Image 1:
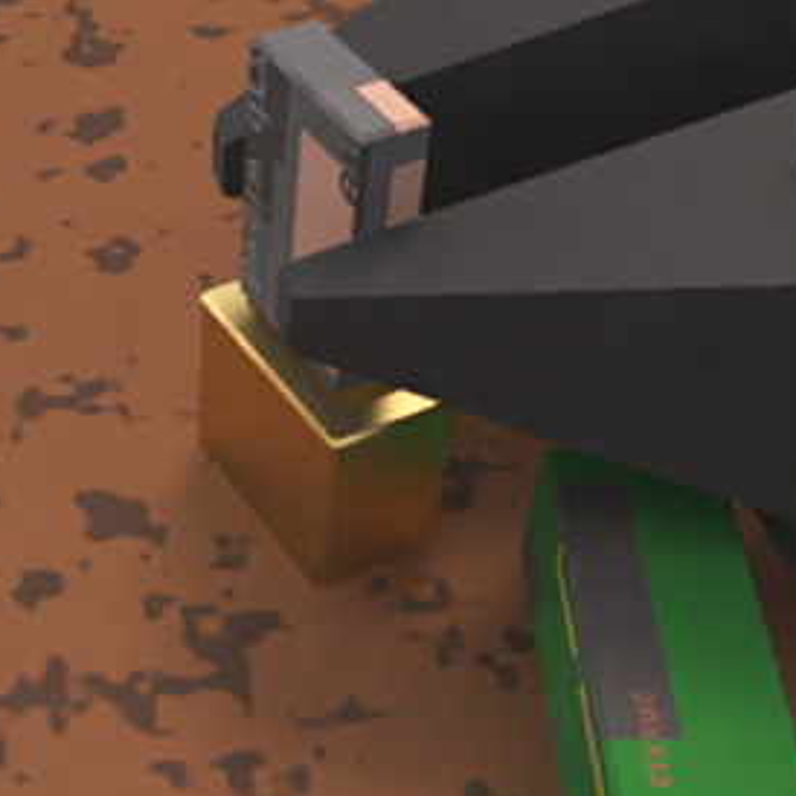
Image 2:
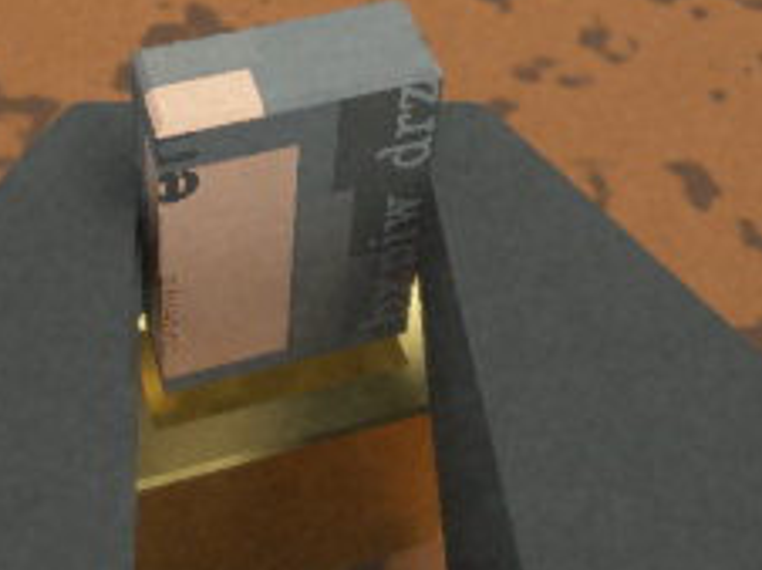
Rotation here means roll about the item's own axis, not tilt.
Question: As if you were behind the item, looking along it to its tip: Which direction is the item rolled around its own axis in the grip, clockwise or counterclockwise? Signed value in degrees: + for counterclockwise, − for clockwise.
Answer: 15
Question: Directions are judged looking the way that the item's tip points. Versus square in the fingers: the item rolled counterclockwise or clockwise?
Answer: counterclockwise
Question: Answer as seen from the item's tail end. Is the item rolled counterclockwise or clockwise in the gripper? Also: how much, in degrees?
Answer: counterclockwise, 15 deg
